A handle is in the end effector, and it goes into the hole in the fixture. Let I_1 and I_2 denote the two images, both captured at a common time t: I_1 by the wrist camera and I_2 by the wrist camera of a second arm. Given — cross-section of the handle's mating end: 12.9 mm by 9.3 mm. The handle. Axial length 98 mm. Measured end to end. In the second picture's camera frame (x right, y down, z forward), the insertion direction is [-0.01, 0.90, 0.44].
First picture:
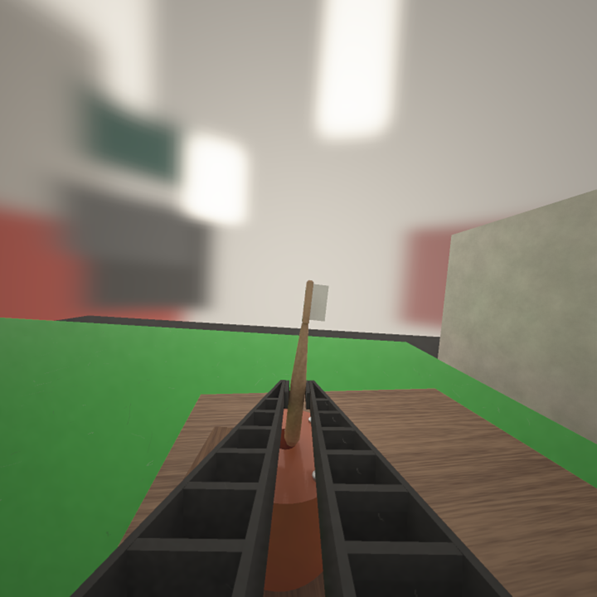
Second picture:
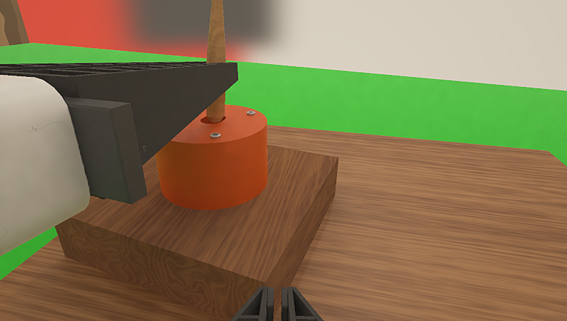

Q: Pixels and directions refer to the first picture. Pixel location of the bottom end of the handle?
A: (291, 441)
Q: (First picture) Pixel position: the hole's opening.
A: (285, 438)
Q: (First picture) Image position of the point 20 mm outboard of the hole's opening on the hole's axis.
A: (287, 407)
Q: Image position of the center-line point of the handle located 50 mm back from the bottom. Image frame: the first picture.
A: (301, 359)
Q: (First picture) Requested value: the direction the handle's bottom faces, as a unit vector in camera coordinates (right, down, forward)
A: [-0.11, 0.99, 0.00]
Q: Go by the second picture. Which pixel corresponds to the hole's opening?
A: (213, 119)
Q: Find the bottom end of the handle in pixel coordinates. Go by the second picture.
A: (215, 120)
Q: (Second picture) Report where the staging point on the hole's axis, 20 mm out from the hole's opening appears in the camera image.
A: (210, 87)
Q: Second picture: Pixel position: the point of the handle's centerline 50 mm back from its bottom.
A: (216, 35)
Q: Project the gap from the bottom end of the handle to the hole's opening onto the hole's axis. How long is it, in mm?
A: 0.4 mm
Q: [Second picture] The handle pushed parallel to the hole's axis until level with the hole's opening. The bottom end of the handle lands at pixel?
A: (215, 121)
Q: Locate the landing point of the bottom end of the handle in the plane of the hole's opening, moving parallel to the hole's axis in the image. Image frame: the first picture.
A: (291, 442)
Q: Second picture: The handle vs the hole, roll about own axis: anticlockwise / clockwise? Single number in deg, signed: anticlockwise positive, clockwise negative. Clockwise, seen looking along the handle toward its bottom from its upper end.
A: 0
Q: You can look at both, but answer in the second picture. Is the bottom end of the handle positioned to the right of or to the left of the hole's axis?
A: Right
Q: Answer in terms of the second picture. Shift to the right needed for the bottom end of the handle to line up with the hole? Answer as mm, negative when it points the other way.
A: -1.3
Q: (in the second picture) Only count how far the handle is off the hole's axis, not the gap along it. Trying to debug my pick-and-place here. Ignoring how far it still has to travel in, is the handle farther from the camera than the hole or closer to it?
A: Closer
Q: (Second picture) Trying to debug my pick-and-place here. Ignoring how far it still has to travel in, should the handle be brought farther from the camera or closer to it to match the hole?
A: Farther
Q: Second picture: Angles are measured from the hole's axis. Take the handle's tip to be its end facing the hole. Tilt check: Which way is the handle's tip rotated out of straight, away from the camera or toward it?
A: The tip is rotated 2° toward the camera.
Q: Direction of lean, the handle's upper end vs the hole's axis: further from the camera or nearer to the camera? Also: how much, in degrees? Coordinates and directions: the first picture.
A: Further, 4°
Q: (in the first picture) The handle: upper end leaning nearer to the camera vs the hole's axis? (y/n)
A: No
